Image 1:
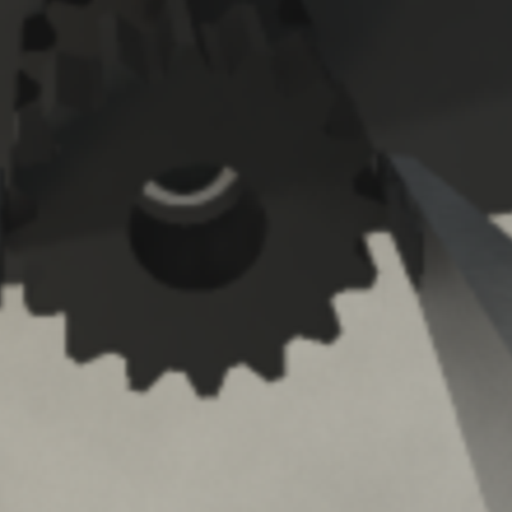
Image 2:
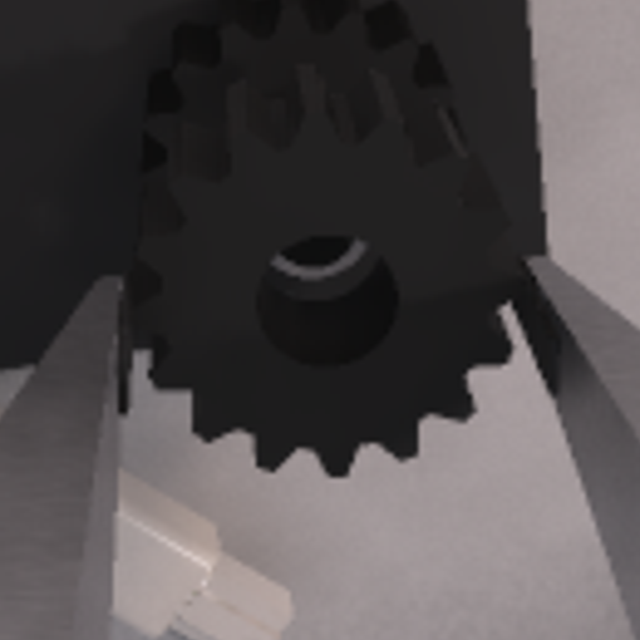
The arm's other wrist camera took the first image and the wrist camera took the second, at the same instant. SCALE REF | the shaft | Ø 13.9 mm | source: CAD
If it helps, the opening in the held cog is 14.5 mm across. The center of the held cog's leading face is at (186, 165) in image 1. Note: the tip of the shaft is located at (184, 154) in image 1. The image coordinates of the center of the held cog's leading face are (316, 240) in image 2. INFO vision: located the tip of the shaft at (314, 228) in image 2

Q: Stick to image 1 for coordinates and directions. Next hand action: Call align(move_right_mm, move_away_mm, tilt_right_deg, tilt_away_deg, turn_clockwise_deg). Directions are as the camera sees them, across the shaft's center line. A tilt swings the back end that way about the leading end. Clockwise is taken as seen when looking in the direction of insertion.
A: align(0.0, 0.0, 0, -2, 0)
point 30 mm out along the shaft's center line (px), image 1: (203, 250)
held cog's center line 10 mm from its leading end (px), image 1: (192, 198)
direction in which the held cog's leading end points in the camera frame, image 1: [0.00, -0.39, 0.92]
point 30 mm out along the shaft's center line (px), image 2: (332, 341)
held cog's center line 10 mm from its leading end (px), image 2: (321, 272)
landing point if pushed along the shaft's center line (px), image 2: (314, 227)
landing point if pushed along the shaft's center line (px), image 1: (184, 155)
